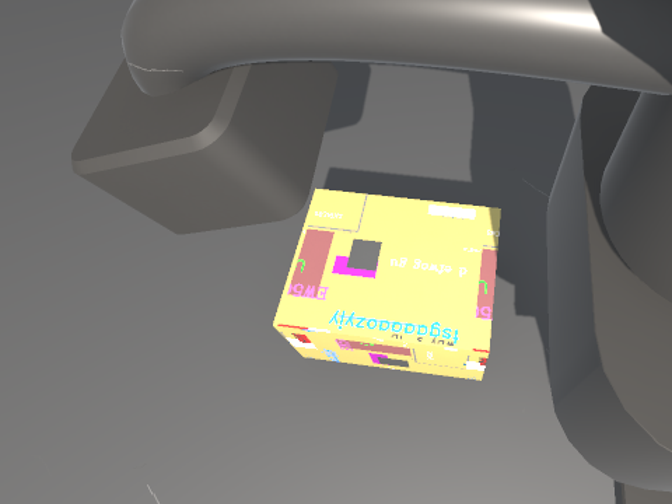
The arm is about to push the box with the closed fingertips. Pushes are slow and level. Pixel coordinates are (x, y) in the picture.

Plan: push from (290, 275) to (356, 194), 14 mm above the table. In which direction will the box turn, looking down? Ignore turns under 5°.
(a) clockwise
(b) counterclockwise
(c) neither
a
